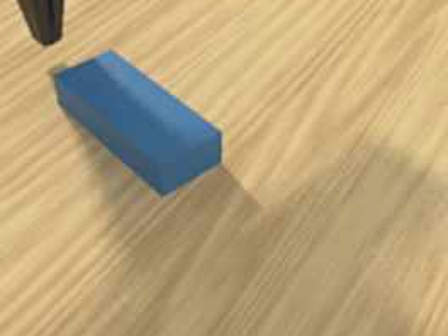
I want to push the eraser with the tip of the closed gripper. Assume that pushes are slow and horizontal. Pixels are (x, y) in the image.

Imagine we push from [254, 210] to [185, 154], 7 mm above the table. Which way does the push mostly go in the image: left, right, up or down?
left

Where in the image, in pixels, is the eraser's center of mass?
[134, 117]

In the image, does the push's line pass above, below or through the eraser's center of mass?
Through it

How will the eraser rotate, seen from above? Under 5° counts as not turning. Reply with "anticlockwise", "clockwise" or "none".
none
